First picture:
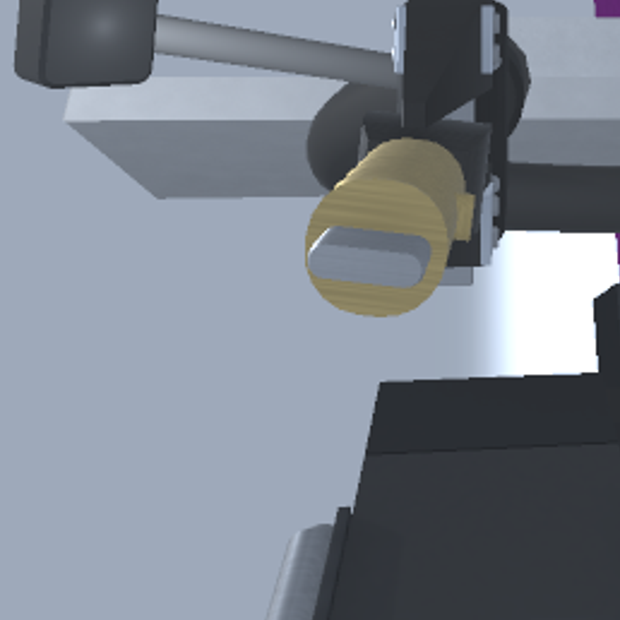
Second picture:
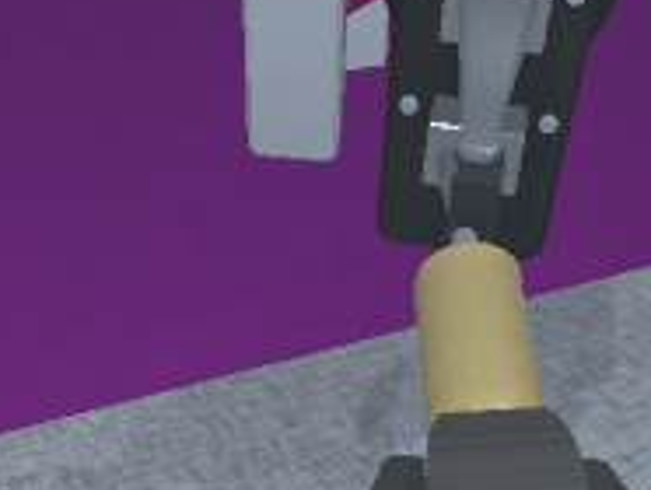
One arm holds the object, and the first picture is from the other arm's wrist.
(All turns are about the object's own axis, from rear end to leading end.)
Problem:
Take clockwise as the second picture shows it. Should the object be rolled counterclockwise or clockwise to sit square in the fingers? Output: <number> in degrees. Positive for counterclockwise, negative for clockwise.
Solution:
-7

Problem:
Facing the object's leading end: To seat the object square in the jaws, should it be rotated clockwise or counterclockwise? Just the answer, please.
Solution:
Counterclockwise
